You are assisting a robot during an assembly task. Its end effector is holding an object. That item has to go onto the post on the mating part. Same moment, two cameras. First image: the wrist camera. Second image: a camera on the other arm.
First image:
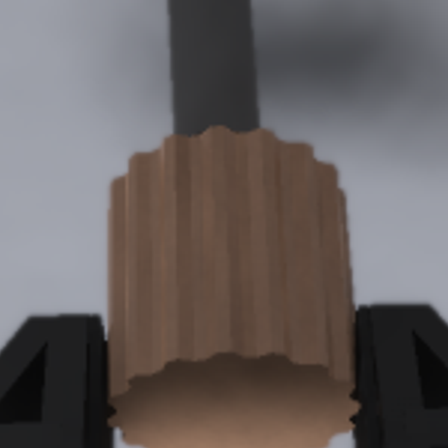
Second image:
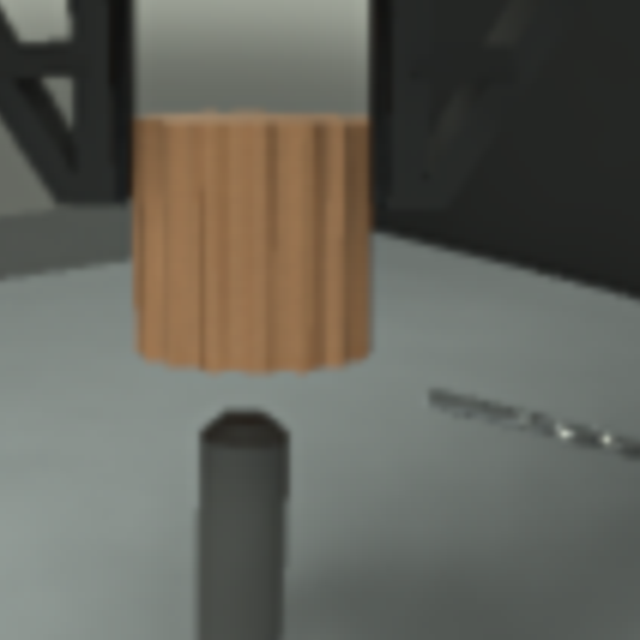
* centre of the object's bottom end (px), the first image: (226, 202)
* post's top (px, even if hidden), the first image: (219, 172)
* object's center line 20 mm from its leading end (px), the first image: (234, 405)
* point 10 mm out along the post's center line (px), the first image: (225, 268)
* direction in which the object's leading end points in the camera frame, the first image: [-0.04, -0.90, 0.44]
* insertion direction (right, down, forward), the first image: [-0.06, -0.92, 0.38]
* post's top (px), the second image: (245, 415)
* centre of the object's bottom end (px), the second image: (252, 349)
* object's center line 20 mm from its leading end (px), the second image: (253, 126)
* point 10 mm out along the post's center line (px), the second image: (248, 306)
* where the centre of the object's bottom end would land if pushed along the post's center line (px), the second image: (250, 405)
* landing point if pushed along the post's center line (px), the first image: (223, 151)
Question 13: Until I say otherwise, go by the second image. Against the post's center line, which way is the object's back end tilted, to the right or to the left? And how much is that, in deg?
left, 1 deg
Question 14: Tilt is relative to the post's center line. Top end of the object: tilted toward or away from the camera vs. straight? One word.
away
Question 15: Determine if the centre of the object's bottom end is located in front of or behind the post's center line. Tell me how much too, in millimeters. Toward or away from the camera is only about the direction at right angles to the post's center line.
behind, 3.2 mm
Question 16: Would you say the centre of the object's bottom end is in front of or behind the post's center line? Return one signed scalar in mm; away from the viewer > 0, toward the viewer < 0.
3.2
